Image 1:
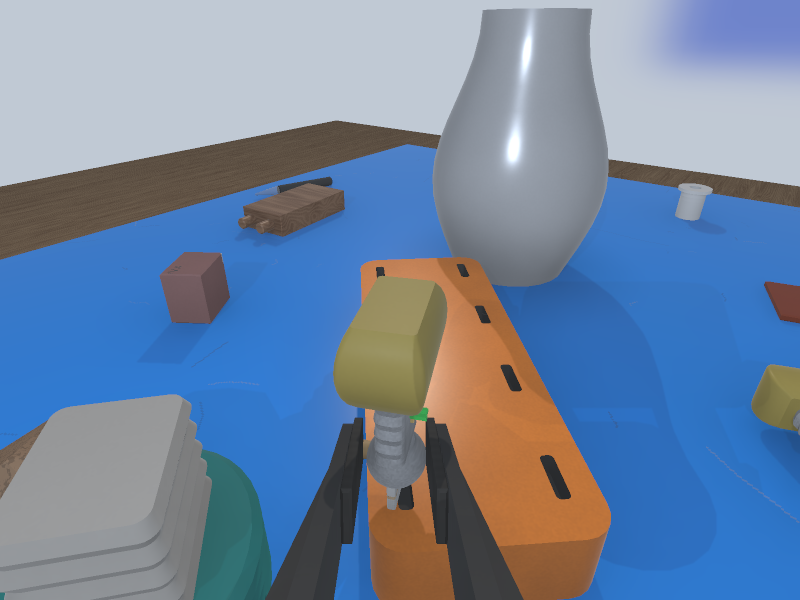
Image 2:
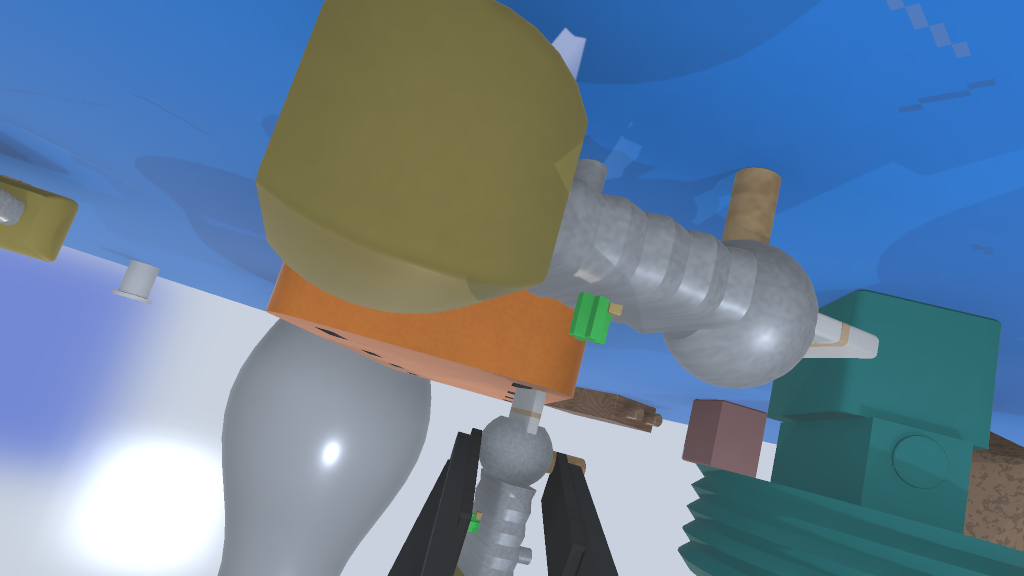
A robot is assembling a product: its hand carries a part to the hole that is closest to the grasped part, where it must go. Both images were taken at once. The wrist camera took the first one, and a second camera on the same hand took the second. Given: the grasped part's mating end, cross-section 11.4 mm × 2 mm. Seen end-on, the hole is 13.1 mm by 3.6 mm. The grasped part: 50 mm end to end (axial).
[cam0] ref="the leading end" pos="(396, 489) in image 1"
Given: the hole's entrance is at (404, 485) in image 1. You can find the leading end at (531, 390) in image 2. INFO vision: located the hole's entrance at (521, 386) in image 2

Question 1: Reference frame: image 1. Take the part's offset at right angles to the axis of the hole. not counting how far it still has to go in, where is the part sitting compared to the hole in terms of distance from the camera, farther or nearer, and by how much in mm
nearer, 1 mm

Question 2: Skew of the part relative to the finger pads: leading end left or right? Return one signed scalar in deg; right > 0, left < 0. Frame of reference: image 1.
0

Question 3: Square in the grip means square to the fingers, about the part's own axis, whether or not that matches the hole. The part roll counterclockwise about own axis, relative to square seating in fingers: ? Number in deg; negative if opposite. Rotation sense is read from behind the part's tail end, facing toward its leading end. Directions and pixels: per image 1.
-13

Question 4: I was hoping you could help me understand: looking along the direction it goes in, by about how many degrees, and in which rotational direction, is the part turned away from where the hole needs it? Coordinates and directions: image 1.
17° clockwise

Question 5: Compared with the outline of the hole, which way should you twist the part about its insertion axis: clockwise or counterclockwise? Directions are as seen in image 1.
Twist it counterclockwise.
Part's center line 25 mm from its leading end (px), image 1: (396, 407)
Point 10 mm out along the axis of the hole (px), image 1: (404, 455)
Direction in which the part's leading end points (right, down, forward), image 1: [0.01, 0.88, 0.48]
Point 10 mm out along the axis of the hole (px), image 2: (506, 441)
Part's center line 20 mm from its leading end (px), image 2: (501, 502)
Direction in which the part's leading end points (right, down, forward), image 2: [0.27, -0.94, 0.20]
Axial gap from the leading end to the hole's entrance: 0 mm
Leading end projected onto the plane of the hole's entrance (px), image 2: (531, 389)
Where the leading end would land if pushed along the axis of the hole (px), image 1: (396, 490)
